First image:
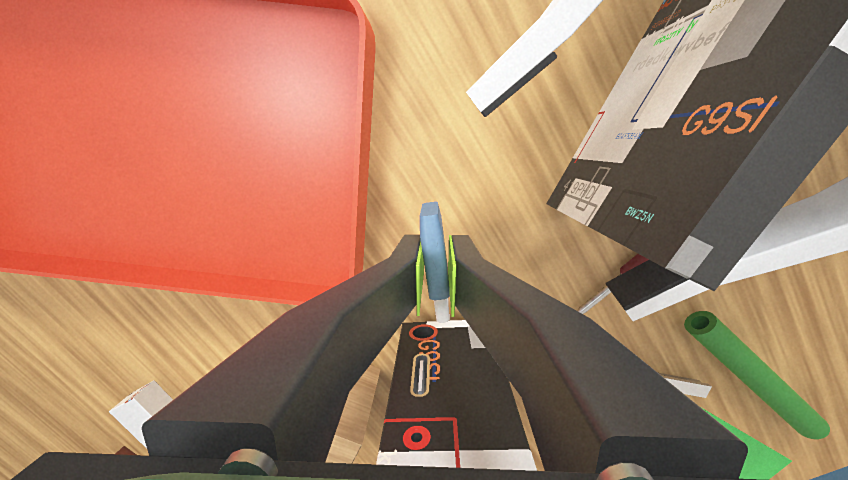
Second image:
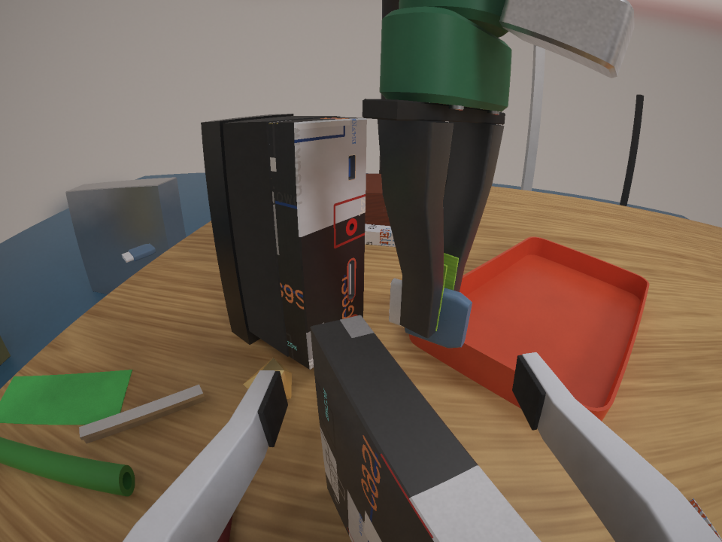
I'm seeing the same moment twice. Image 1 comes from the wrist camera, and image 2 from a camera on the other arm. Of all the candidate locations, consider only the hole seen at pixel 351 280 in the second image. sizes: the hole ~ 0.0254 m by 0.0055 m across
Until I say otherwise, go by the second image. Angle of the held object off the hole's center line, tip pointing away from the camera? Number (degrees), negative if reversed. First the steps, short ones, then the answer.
Tip at x=391, y=300
30 mm back along its center line: x=447, y=319
If it were straight, that would be at x=445, y=321
The difference has a component of 1.0 px away from the camera
At about 0.64 px/mm, that's 1.0 / 0.64 = 1.6 mm
Its tail end leans asin(1.6 / 30) = 3° that way, so its tip points toward the camera
Answer: -3
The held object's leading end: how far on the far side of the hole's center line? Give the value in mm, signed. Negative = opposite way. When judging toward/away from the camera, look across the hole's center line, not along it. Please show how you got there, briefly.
The second image: tip at x=391, y=300, hole at x=351, y=280
The first image: tip at x=442, y=306, hole at x=420, y=373
Let g be the gap along the axis, d the offset away from the second image's camera, and s the offset downward in the second image
s ≈ 2.2 mm
In the second image it looks 22.4 mm out along the axis: 0.83 g + 0.56 d = 22.4
In the first image it looks 10.7 mm across the axis (right is positive): -0.75 d + 0.66 s = 10.7
Solving: g = 35.3 mm, d = -12.3 mm
Answer: -12.3
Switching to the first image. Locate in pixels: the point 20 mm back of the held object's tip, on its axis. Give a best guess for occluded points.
x=436, y=259
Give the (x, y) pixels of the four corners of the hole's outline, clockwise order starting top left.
x=416, y=355, x=427, y=355, x=426, y=394, x=412, y=394
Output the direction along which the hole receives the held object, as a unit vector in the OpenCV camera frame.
[0.07, 0.96, 0.28]
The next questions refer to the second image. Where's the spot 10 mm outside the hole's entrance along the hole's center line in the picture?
x=365, y=285
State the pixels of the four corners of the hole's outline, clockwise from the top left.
x=348, y=262, x=354, y=258, x=354, y=296, x=348, y=300
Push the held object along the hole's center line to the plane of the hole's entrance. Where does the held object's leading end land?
x=338, y=279
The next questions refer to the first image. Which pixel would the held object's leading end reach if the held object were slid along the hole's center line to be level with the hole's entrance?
x=446, y=381
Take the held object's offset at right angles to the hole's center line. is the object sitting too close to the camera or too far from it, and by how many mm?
too close to the camera, 6.0 mm
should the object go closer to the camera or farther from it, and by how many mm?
farther from the camera, 6.0 mm
